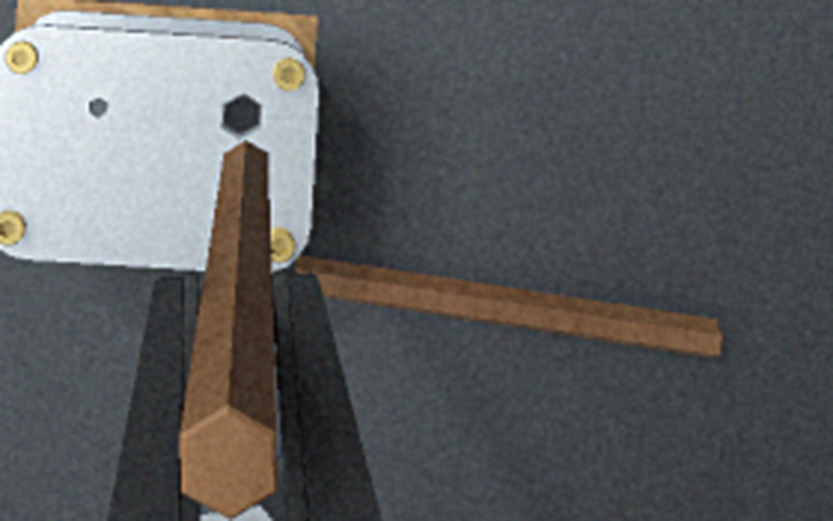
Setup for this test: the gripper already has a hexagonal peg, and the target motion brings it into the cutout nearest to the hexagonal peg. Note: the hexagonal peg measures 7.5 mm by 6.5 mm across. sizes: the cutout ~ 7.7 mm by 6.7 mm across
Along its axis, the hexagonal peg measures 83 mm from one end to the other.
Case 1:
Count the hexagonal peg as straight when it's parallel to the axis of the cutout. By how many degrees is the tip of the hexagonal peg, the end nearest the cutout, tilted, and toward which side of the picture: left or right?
2° to the right
